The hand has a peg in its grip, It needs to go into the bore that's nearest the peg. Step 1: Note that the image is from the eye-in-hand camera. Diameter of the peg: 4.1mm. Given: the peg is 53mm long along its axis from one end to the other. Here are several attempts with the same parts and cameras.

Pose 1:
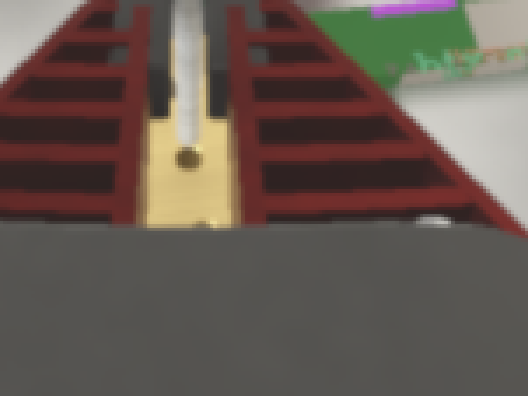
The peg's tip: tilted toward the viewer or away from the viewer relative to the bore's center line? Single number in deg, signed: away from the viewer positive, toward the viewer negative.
0.0
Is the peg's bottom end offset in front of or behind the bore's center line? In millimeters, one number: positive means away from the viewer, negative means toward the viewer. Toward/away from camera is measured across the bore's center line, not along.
0.0
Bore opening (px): [188, 157]

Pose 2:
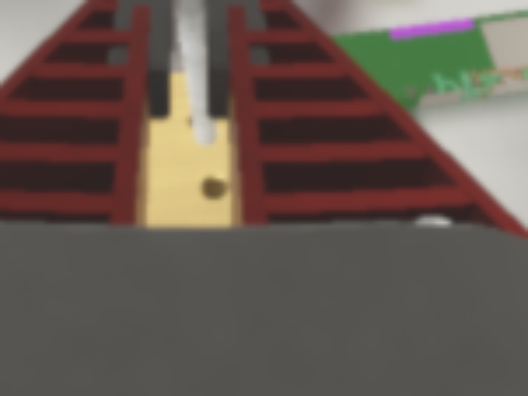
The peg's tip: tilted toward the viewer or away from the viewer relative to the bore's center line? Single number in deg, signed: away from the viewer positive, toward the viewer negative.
-0.1
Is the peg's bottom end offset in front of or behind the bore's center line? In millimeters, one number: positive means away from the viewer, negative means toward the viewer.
2.6
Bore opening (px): [213, 187]

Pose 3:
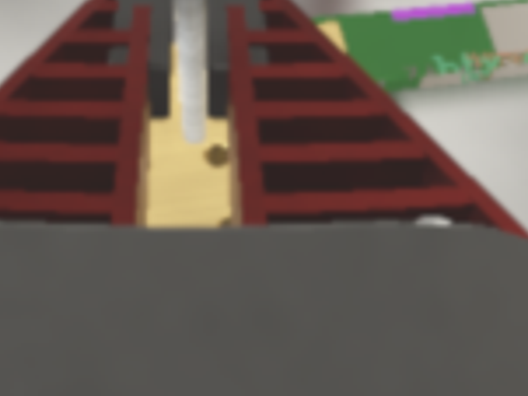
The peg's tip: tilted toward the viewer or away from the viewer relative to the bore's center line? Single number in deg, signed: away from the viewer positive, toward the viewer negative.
0.8
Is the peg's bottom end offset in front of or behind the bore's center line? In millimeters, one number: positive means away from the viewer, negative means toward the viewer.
-2.4
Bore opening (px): [217, 154]

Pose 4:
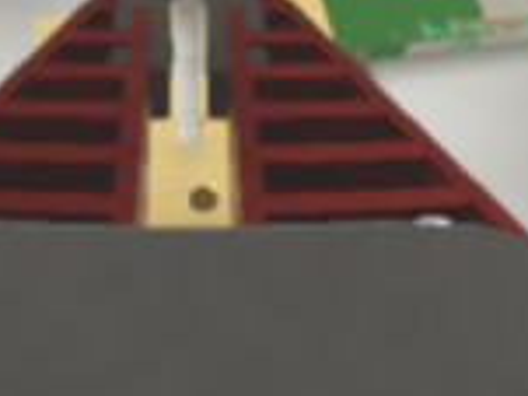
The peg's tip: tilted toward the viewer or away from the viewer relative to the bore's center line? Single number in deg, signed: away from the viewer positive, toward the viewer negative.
0.0
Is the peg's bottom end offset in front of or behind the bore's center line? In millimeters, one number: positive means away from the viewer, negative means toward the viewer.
-2.9
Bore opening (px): [188, 121]

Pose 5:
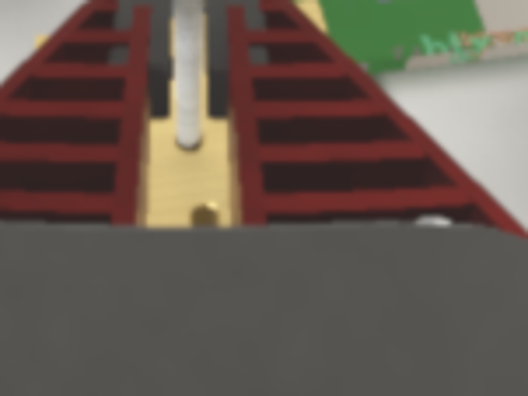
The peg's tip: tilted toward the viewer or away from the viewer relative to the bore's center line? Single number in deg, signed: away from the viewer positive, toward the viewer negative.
0.0
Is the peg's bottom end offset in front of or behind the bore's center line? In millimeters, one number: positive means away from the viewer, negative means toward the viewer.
-0.2
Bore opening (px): [189, 139]

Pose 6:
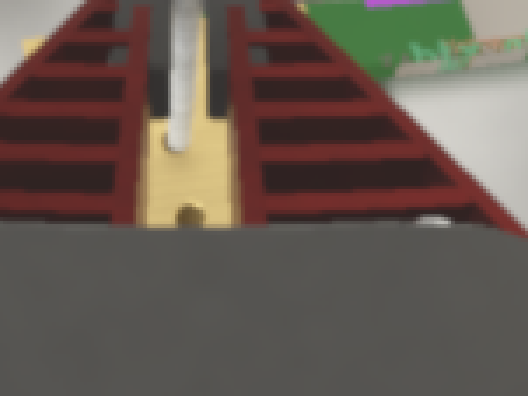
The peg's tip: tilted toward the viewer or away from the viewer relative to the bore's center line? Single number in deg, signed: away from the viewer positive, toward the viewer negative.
0.3
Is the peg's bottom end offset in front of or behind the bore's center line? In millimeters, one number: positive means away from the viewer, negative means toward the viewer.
-1.5
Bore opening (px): [175, 140]

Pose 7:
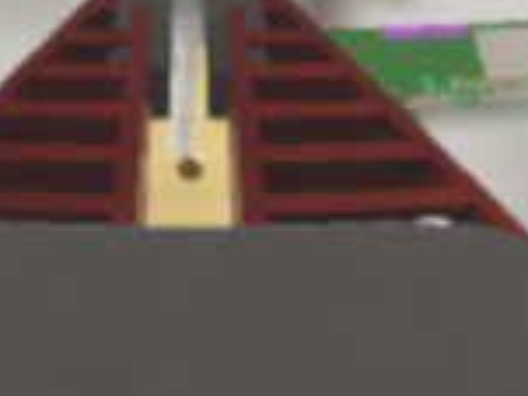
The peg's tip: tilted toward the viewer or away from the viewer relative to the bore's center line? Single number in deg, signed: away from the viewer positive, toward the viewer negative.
-4.0
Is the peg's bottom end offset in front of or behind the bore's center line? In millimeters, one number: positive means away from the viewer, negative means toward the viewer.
-1.7
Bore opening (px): [190, 168]

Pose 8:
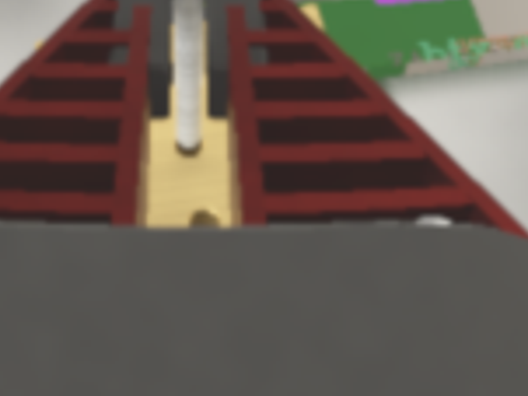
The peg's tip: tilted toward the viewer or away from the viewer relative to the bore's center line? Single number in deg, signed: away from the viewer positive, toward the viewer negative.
0.0
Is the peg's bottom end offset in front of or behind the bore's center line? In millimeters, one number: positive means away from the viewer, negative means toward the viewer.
0.1
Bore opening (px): [189, 144]
